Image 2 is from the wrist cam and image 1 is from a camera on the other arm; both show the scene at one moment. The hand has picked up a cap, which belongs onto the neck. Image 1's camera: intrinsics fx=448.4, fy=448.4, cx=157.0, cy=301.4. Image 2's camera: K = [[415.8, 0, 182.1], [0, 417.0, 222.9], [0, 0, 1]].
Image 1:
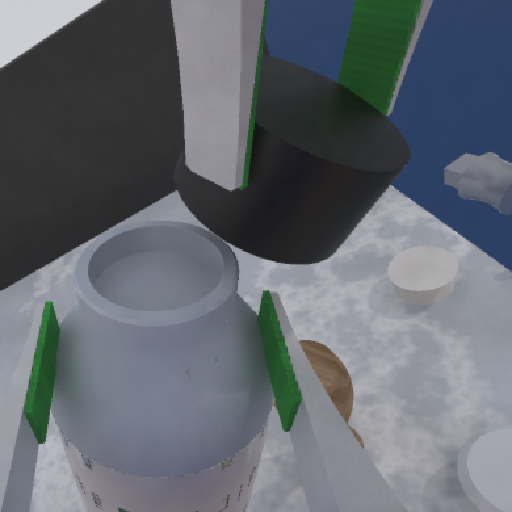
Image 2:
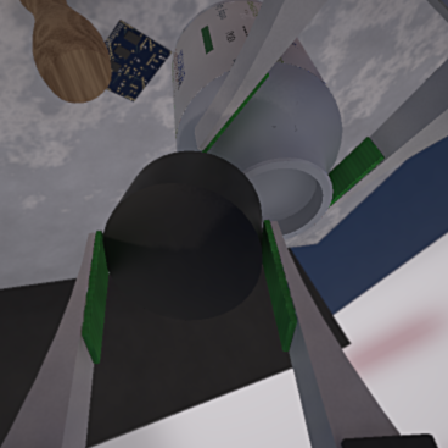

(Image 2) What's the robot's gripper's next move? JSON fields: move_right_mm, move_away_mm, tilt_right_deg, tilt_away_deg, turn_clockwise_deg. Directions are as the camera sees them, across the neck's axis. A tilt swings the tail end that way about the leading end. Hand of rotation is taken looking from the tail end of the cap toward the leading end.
{"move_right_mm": 30.2, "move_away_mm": 10.9, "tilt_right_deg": 8, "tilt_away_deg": 18, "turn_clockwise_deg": 0}
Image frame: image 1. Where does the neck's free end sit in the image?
(155, 263)
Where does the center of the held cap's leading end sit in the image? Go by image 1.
(258, 200)
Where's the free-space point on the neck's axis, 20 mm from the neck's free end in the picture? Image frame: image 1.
(152, 193)
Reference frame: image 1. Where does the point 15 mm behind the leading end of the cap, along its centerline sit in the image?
(286, 151)
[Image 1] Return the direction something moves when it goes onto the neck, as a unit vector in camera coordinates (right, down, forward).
[0.04, 0.73, 0.68]
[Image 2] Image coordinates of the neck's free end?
(275, 205)
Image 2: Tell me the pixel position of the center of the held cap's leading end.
(192, 216)
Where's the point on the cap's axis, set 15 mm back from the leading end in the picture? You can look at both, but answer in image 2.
(186, 237)
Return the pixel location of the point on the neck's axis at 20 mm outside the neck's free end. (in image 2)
(287, 245)
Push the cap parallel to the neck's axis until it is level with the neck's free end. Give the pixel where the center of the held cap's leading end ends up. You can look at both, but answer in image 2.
(191, 200)
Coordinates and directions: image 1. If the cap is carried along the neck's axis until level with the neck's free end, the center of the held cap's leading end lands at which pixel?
(255, 225)
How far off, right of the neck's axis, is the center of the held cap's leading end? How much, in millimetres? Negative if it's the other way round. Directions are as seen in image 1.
26.0
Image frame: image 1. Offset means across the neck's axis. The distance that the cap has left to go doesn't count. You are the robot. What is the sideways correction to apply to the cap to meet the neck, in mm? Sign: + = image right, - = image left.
-26.0 mm
